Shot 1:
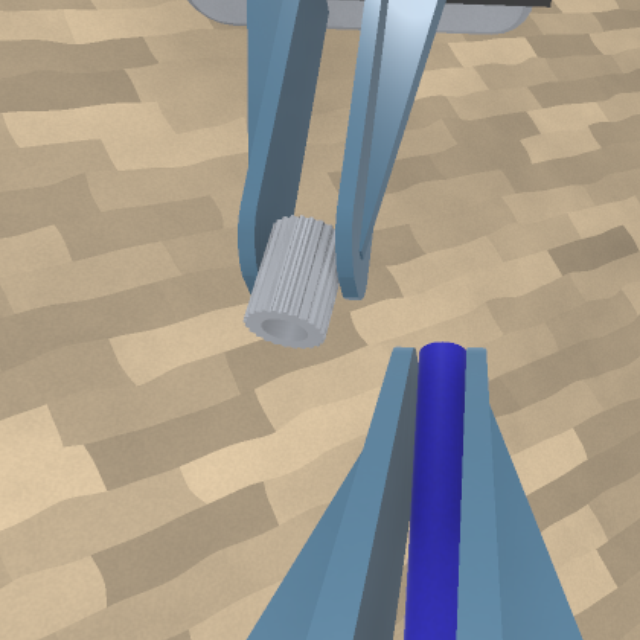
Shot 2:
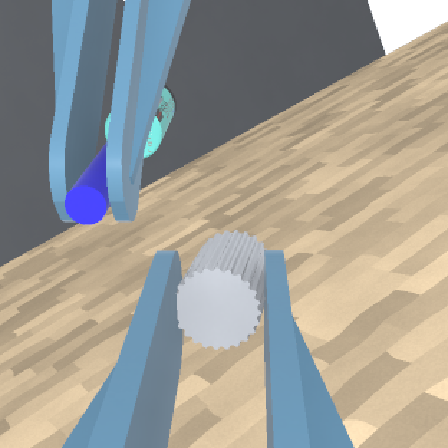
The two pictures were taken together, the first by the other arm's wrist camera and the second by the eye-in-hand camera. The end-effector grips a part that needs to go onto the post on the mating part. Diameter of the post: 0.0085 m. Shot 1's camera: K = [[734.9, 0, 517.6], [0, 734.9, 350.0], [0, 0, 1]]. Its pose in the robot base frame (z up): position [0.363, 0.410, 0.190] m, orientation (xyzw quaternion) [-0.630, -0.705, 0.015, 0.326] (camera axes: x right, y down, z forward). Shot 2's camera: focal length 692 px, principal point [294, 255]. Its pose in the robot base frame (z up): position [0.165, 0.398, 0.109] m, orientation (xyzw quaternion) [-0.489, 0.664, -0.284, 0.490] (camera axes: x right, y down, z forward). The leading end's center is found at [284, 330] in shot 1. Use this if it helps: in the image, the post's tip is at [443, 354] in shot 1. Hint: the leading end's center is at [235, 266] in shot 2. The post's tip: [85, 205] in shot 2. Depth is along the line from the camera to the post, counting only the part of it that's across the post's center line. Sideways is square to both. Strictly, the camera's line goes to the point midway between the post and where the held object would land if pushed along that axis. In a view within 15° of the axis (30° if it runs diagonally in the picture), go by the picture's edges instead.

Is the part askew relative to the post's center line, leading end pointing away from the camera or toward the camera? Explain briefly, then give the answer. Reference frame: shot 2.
Leading end at [235, 266]
20 mm back along its center line: [218, 306]
If it were straight, that would be at [232, 314]
The difference has a component of 2.9 px toward the camera
At about 5.18 px/mm, that's 2.9 / 5.18 = 0.6 mm
Its back end leans asin(0.6 / 20) = 2° that way, so its leading end points away from the camera
So: away
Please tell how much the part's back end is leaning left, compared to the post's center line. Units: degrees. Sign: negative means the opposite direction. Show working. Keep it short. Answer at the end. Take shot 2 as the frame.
Leading end at [235, 266]
20 mm back along its center line: [218, 306]
If it were straight, that would be at [232, 314]
The difference has a component of 16.6 px left
At about 5.77 px/mm, that's 16.6 / 5.77 = 2.9 mm
Its back end leans asin(2.9 / 20) = 8° that way, so its leading end points right
So: 8
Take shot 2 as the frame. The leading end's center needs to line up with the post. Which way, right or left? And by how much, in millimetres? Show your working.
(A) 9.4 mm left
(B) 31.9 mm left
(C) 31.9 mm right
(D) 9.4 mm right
Leading end at [235, 266], post at [85, 205]
Gap along the axis ≈ 10.3 mm
Pushed straight on, it lands at [236, 246]
Its miss has a component of 155.9 px right
Scale that way ≈ 4.88 px/mm
Offset = 155.9 / 4.88 = 31.9 mm
So: B
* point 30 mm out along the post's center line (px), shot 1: [447, 221]
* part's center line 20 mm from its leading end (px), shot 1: [309, 243]
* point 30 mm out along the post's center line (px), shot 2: [45, 266]
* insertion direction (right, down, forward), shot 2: [-0.06, -0.40, 0.91]
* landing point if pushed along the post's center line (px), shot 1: [276, 377]
